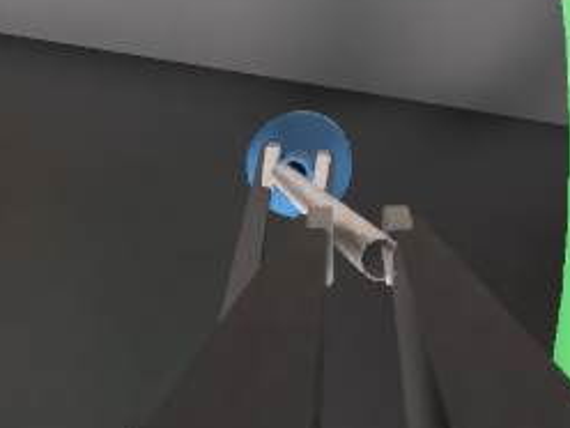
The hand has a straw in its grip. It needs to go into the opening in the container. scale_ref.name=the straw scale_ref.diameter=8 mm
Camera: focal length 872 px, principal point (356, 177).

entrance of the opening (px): (293, 175)
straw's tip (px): (282, 175)
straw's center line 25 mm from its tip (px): (291, 183)
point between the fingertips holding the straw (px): (358, 230)
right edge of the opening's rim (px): (307, 175)
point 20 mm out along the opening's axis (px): (290, 180)
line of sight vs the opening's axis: 6°
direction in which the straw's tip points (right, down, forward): [-0.20, -0.10, 0.97]
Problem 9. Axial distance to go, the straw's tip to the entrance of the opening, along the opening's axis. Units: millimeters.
Can't tell exactly from nearly end-on: about 14 to 47 mm. A side view would help.
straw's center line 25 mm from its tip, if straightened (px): (277, 182)
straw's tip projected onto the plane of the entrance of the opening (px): (286, 169)
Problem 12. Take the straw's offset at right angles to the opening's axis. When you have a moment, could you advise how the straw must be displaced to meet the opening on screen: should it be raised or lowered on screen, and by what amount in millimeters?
Lowered, 2 mm
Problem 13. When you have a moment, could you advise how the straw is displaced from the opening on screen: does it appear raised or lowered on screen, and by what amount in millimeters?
Raised, 2 mm
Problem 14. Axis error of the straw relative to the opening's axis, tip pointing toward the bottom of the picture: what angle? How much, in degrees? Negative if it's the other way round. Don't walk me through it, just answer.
-1
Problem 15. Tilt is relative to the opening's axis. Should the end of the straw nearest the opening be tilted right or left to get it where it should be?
right
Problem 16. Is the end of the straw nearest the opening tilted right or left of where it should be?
left
